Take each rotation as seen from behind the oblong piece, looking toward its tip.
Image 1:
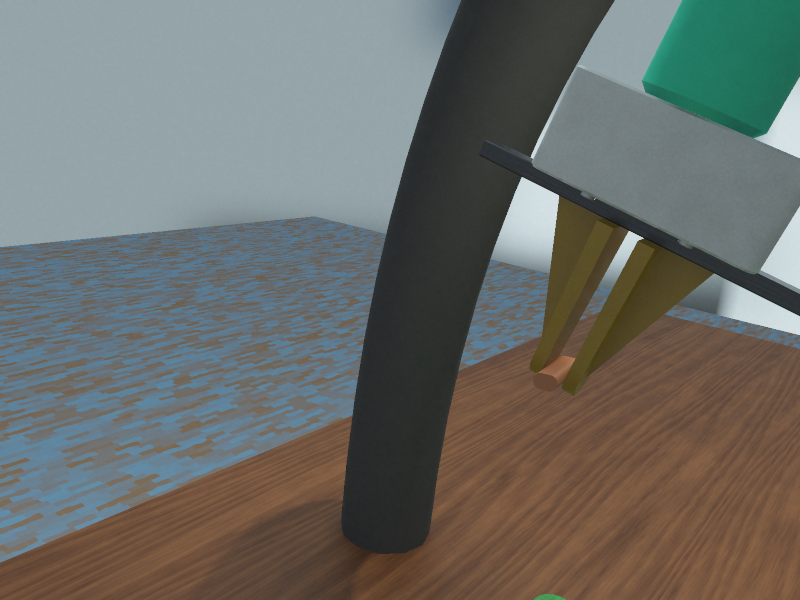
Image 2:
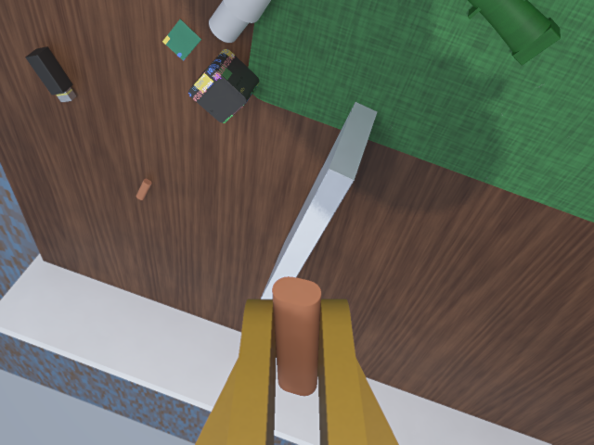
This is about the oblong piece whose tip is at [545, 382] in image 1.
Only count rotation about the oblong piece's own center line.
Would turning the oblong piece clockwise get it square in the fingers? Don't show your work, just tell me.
No
